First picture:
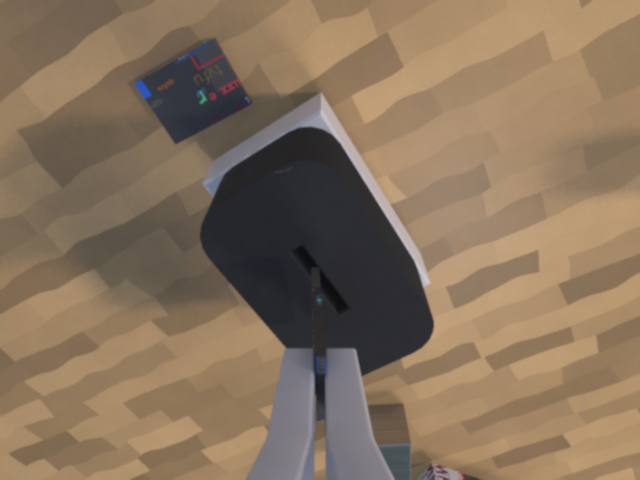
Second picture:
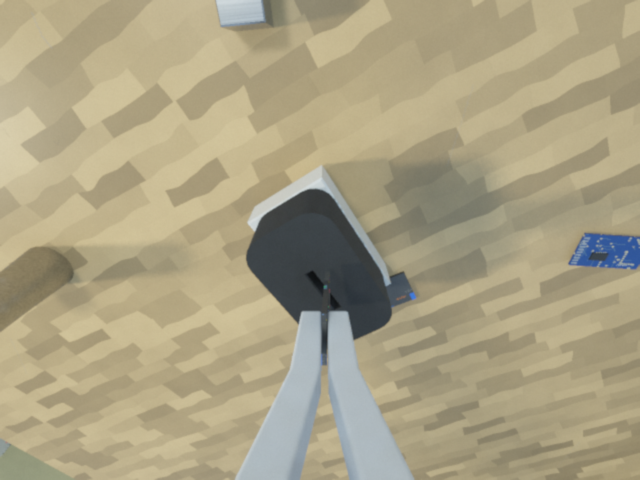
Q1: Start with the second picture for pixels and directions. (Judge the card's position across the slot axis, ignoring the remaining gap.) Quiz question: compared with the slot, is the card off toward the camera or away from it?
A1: Toward it

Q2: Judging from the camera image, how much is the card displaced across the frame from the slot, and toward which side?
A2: 2 mm toward the right

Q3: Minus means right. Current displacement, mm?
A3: -2 mm

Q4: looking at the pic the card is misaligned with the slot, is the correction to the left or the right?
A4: to the left

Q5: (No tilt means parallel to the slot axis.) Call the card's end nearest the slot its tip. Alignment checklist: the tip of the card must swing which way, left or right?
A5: left

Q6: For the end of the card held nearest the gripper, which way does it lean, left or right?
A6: left

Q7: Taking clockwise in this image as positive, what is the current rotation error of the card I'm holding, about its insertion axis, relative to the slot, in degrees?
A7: +32.1°

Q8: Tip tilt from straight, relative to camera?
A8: 6.2° away from the camera.

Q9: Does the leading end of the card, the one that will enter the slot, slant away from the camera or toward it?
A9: away
